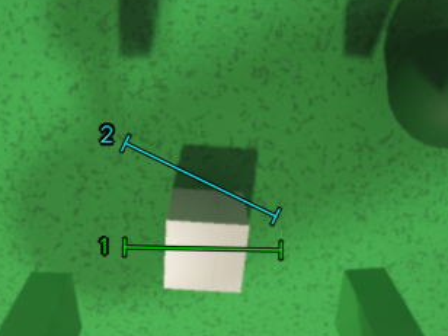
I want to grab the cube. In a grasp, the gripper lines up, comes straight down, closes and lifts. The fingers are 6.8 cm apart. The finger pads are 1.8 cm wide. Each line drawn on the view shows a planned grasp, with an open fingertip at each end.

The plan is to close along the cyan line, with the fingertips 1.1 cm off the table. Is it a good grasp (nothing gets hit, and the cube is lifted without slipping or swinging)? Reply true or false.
false
